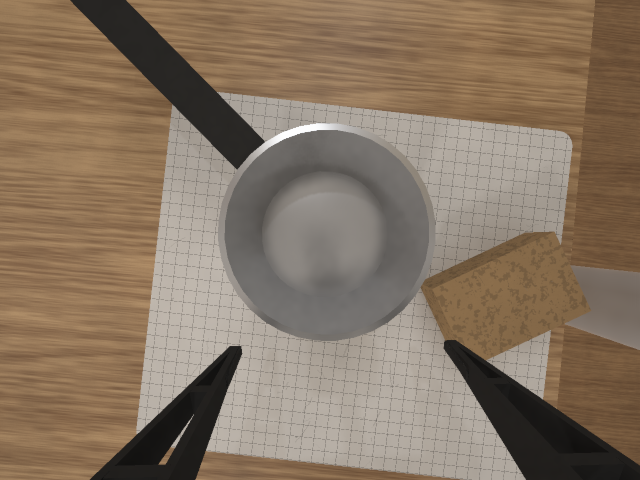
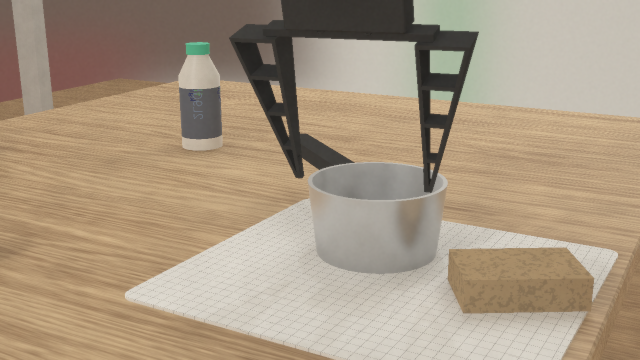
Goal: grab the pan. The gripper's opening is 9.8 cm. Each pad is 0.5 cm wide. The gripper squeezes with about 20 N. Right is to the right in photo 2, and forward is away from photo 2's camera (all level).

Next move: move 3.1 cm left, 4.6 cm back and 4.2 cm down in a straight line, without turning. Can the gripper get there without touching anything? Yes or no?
Yes
